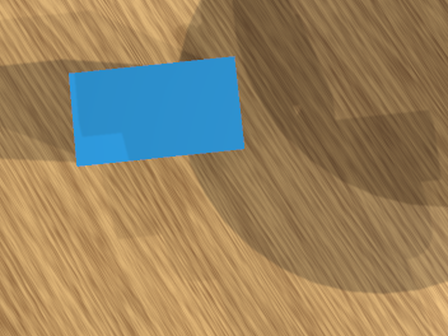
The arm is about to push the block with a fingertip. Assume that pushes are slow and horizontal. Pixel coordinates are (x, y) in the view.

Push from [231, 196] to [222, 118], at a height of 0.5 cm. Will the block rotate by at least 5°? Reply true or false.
true
